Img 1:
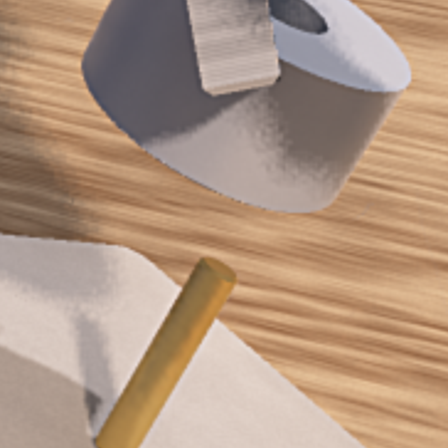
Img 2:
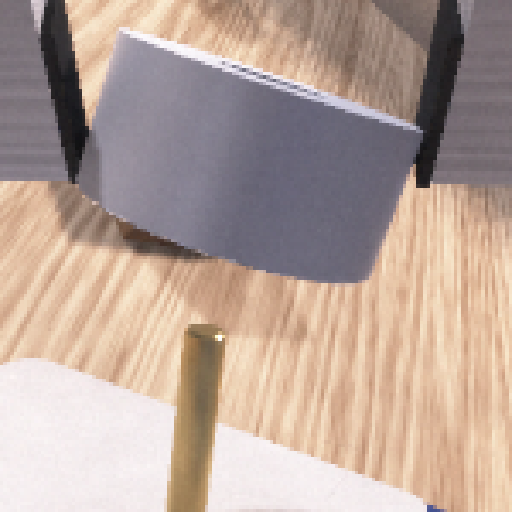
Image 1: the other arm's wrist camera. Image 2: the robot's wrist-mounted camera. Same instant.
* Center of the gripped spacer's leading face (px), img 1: [212, 122]
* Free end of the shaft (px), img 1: [220, 267]
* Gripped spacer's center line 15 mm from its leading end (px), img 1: [259, 39]
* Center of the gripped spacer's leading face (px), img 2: [225, 226]
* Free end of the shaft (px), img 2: [205, 329]
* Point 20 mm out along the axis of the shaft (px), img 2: [219, 204]
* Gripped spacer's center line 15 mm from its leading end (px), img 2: [258, 123]
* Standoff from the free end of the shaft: 19.1 mm
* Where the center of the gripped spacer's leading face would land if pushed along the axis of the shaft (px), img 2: [210, 354]
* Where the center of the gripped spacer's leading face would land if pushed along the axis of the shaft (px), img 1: [151, 230]
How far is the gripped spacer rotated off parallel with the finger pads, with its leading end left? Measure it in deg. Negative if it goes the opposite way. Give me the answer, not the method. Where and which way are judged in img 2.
18
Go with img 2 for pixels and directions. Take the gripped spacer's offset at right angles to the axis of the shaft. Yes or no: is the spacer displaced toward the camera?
Yes
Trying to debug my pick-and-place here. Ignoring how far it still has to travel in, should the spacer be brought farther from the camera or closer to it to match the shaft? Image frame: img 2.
Farther
